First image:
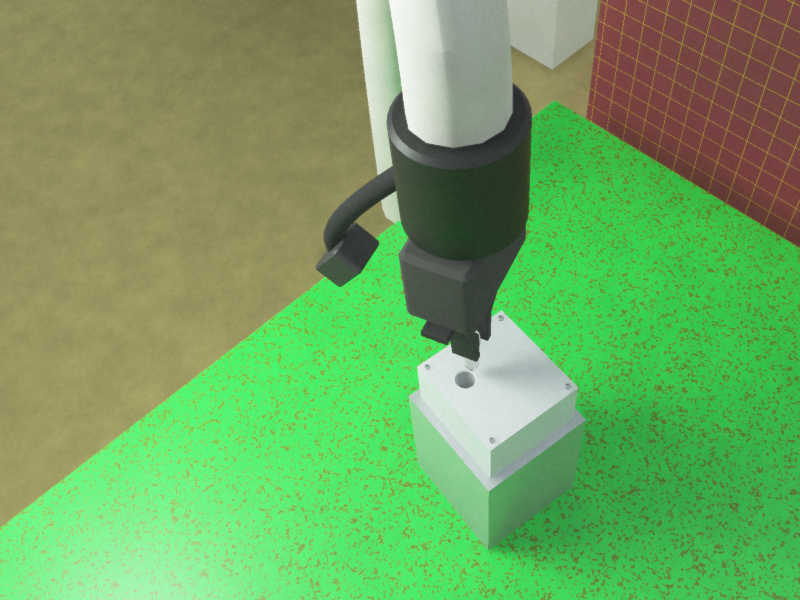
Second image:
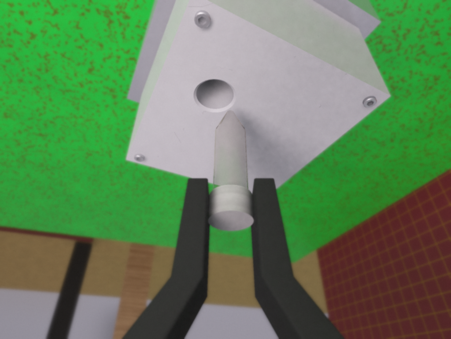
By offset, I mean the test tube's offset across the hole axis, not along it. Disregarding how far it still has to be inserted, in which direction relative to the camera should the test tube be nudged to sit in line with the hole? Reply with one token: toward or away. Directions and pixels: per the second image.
toward
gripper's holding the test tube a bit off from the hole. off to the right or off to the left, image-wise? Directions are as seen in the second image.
to the right
